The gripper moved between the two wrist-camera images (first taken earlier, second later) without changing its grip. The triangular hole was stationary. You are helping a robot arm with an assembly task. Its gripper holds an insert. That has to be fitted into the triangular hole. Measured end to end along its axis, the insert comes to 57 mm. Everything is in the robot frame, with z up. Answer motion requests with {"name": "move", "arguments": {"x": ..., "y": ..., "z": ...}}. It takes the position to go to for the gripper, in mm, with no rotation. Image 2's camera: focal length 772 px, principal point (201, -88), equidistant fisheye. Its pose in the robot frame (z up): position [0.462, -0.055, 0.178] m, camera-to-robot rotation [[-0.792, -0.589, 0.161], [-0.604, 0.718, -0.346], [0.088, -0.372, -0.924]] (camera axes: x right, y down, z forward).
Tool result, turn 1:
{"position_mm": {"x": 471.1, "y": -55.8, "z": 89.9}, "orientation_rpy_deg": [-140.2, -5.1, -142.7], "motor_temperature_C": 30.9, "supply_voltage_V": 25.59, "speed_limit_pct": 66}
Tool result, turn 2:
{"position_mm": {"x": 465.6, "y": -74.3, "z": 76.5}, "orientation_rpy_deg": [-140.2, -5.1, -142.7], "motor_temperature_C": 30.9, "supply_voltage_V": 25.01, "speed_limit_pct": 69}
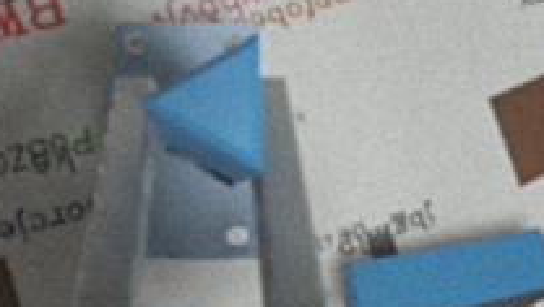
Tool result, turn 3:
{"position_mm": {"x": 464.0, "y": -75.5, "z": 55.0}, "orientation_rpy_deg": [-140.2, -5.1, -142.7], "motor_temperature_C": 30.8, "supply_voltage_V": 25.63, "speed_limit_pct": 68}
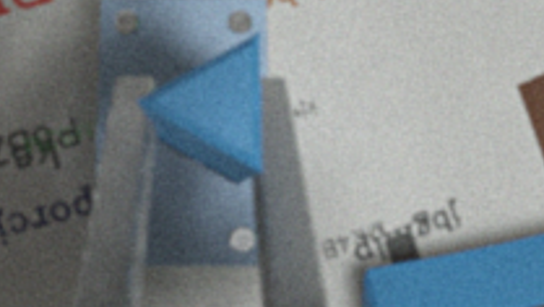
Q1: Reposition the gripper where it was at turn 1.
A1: {"name": "move", "arguments": {"x": 471.1, "y": -55.8, "z": 89.9}}
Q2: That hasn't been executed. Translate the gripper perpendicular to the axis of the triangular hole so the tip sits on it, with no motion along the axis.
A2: {"name": "move", "arguments": {"x": 464.0, "y": -75.5, "z": 55.0}}
